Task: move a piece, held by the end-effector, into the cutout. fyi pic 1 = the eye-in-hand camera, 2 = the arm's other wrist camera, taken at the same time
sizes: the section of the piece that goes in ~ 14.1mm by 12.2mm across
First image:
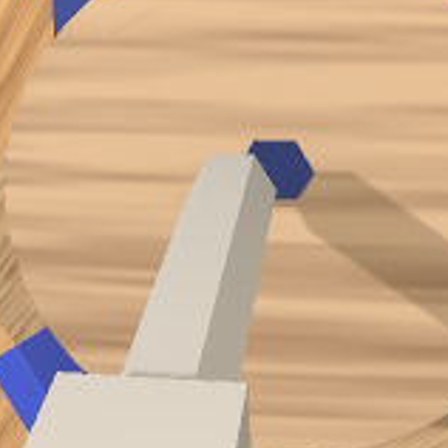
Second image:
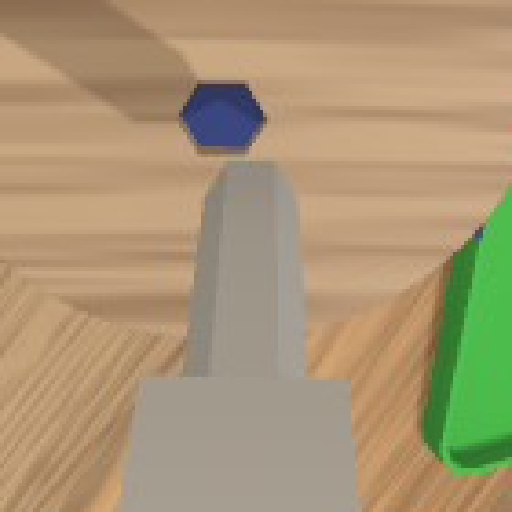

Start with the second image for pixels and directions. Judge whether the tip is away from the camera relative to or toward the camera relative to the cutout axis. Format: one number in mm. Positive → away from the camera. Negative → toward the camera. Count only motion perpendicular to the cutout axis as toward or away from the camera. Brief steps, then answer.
The second image: tip at (251, 198), cutout at (222, 119)
The first image: tip at (233, 187), cutout at (275, 173)
Let g be the gap along the axis, d the offset away from the second image's camera, and s the offset to the right in the second image
s ≈ 5.0 mm
In the second image it looks 11.5 mm out along the axis: 0.39 g + 0.92 d - 0.03 s = 11.5
In the first image it looks 4.0 mm out along the axis: 0.37 g - 0.9 d + 0.21 s = 4.0
Solving: g = 19.1 mm, d = 4.6 mm
Final answer: 4.6

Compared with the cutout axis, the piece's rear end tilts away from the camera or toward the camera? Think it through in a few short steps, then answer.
Tip at (251, 198)
50 mm back along its center line: (245, 375)
If it were straight, that would be at (249, 397)
The difference has a component of 21.1 px toward the camera
At about 7.2 px/mm, that's 21.1 / 7.2 = 2.9 mm
Its rear end leans asin(2.9 / 50) = 3° that way, so its tip points away from the camera
Final answer: toward

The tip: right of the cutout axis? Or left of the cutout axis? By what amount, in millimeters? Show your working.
Tip at (251, 198), cutout at (222, 119)
Gap along the axis ≈ 19.0 mm
Pushed straight in, it lands at (251, 146)
Its miss has a component of 30.7 px right
Scale that way ≈ 6.11 px/mm
Offset = 30.7 / 6.11 = 5.0 mm
Final answer: right, 5.0 mm
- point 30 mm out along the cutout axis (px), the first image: (256, 243)
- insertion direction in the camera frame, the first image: [0.01, -0.33, 0.95]
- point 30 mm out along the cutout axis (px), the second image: (216, 202)
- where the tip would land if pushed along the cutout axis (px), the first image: (248, 148)
